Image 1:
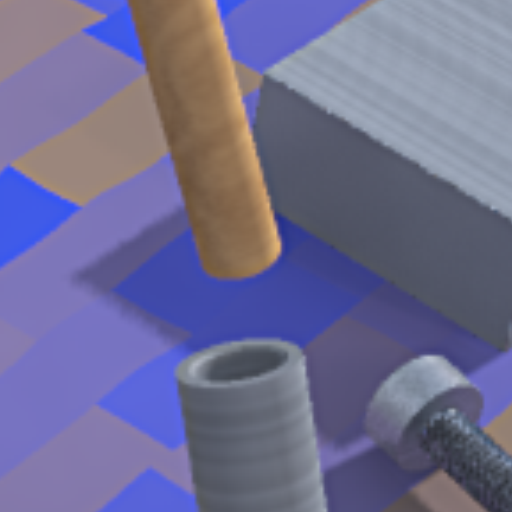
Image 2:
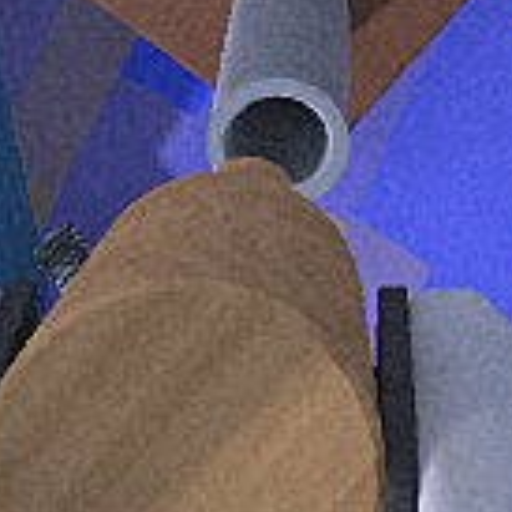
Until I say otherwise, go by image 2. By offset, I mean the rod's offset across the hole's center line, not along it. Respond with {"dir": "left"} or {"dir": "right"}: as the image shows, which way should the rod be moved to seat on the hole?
{"dir": "right"}
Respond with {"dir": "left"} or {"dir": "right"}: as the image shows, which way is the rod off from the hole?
{"dir": "left"}
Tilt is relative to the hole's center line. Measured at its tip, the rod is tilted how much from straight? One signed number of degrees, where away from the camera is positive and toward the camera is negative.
+17.8°
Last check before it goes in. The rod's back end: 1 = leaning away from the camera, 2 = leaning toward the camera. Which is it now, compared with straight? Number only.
2
